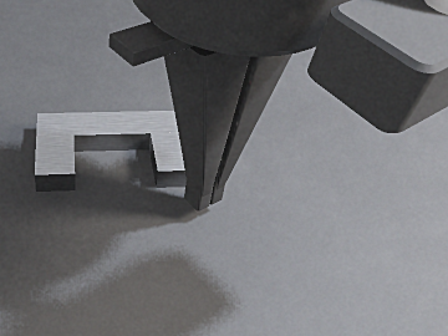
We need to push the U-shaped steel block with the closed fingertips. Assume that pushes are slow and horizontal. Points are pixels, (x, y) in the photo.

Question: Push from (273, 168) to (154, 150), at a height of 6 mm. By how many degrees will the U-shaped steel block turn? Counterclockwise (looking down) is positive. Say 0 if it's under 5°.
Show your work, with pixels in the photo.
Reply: In the photo, it goes mostly left.
The center of mass is at (112, 143).
The push's line passes through the center of mass.
Pushing left, through the center of mass, slides it with almost no turn.
Answer: 0
